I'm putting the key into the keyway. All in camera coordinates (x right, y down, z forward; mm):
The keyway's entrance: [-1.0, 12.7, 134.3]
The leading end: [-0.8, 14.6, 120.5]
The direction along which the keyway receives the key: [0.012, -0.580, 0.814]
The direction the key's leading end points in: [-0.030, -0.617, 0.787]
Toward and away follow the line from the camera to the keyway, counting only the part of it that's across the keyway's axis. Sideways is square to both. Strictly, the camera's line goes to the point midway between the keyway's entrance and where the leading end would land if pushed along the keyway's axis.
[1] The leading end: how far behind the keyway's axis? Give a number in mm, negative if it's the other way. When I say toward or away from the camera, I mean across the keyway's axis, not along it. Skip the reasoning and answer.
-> -6.5

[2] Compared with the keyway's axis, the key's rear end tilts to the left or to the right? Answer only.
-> right

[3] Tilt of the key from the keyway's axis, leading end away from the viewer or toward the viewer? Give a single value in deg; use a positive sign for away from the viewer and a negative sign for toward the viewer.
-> -3
